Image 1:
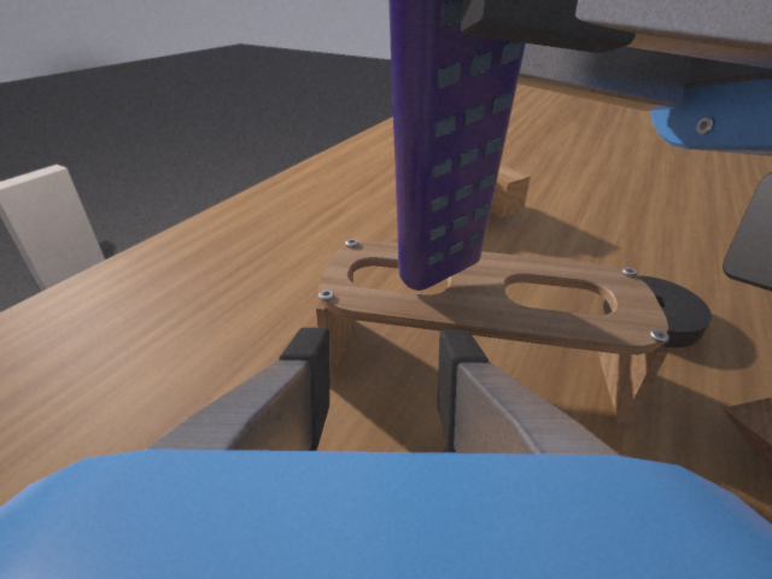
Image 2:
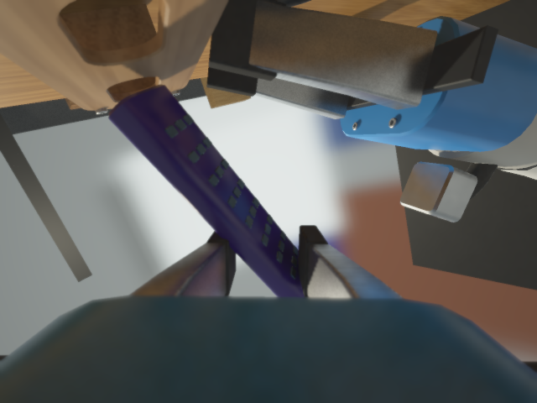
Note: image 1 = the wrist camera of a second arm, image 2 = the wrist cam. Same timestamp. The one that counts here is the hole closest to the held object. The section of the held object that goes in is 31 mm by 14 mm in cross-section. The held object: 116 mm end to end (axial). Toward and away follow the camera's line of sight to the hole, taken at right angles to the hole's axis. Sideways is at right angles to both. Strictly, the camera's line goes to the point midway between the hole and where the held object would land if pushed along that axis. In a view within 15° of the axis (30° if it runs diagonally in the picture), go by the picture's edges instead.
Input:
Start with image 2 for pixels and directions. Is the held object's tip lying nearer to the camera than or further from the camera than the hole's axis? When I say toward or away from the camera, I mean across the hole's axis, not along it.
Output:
Nearer
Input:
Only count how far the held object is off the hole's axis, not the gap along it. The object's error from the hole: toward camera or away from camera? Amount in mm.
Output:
Toward camera, 14.6 mm.
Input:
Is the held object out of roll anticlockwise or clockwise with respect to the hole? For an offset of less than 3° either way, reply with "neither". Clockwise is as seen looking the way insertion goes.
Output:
Anticlockwise
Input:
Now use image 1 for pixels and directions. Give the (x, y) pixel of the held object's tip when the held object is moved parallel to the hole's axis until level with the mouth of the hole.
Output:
(438, 277)
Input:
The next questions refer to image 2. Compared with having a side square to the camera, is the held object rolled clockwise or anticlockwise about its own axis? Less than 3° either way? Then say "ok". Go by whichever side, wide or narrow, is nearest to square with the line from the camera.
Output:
Anticlockwise
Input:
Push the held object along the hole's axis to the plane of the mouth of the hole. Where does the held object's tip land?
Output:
(130, 83)
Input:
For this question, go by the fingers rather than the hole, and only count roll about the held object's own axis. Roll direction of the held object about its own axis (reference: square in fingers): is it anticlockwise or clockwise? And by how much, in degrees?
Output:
Anticlockwise, 11°
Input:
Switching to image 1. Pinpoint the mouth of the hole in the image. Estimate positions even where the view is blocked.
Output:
(398, 274)
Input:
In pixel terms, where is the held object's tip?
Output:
(440, 264)
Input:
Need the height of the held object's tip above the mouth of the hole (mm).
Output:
5.5 mm
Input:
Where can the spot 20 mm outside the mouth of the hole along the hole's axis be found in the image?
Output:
(400, 226)
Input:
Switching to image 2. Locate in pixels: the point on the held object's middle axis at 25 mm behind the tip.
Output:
(182, 150)
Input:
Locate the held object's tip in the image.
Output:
(137, 98)
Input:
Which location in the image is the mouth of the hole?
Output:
(136, 90)
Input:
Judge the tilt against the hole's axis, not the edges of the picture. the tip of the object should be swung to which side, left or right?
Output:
right
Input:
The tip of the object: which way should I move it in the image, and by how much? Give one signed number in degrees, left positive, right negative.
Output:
-20°
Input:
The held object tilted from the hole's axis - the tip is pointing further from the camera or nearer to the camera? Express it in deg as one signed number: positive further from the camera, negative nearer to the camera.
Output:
0
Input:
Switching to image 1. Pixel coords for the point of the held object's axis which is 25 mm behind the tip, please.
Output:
(444, 216)
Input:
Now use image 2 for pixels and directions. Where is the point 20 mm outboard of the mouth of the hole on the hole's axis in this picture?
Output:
(155, 136)
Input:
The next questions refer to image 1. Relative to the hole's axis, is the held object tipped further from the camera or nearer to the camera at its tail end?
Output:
Nearer
